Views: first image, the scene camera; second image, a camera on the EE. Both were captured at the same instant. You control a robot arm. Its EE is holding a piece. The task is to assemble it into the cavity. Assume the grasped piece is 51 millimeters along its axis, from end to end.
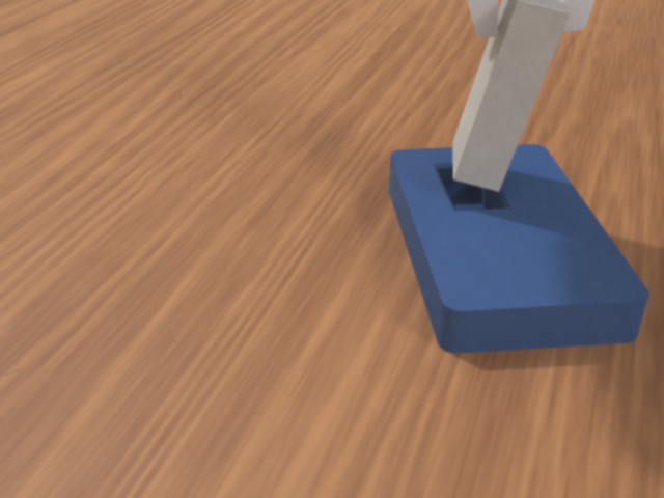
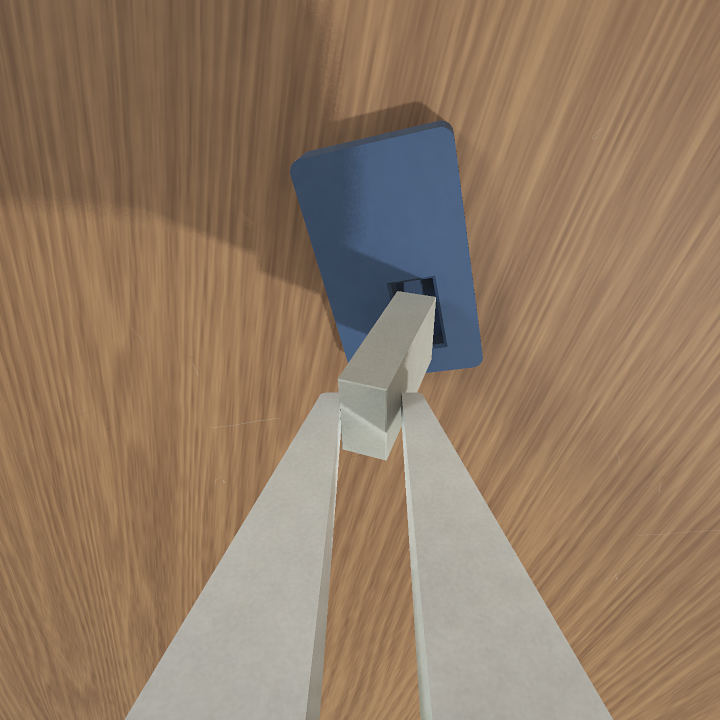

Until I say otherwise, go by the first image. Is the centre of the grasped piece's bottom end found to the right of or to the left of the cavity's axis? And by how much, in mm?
1 mm right

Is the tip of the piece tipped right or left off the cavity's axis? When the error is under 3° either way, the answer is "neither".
left

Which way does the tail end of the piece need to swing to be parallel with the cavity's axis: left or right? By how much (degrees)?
12° left

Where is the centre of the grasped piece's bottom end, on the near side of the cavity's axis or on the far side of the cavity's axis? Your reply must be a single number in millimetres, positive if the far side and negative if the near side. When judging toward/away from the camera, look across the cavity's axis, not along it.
1

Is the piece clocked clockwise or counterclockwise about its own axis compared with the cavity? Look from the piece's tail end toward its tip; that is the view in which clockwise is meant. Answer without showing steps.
clockwise

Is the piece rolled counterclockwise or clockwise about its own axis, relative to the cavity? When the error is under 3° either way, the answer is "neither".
clockwise
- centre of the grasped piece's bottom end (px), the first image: (474,166)
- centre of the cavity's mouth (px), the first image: (470,184)
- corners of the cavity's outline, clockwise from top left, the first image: (436,165), (482,163), (506,206), (456,208)
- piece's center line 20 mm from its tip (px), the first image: (498,103)
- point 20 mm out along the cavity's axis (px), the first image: (477,121)
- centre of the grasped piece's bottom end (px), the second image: (415,326)
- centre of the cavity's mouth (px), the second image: (418,316)
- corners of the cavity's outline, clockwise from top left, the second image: (390,285), (432,278), (444,344), (405,349)
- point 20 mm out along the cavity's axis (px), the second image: (415,346)
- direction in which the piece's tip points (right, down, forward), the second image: [0.33, -0.54, 0.77]
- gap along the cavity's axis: 6 mm
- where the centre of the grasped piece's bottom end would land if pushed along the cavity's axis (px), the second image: (416,318)
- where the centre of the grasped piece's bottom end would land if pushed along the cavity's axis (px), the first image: (472,183)
